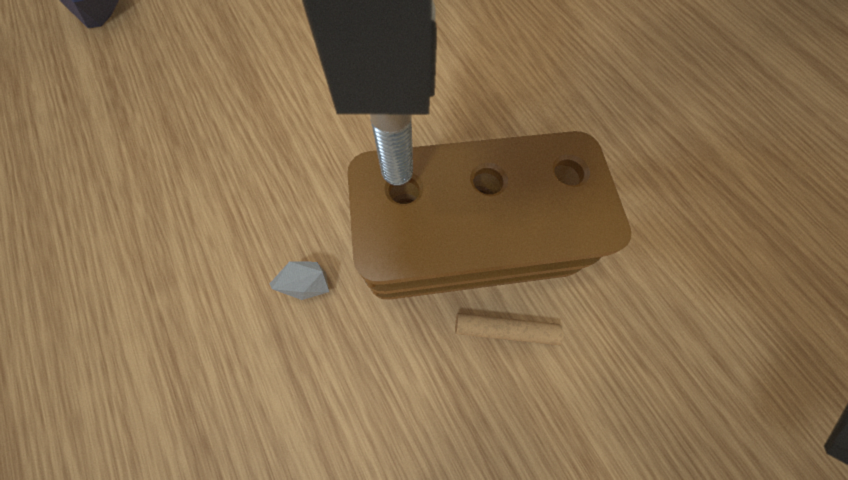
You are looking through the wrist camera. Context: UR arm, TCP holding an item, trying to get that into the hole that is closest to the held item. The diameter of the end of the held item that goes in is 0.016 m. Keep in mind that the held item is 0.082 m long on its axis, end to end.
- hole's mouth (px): (404, 188)
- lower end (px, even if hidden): (397, 171)
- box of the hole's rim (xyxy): [388, 174, 419, 202]
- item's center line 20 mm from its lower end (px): (394, 147)
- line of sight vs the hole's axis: 29°
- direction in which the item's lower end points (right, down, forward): [-0.02, 0.33, 0.95]
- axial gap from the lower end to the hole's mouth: 1.12 cm
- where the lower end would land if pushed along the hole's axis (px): (398, 183)
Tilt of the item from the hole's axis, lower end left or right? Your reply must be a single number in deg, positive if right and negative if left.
1
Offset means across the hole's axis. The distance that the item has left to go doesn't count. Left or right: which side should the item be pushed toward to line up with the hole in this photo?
right
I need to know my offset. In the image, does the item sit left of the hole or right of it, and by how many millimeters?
Left of it, 2.6 mm
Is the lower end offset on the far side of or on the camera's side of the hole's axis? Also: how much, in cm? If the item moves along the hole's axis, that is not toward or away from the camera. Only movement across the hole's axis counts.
0.33 cm to the far side
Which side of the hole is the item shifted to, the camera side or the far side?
The far side, 3.3 mm.
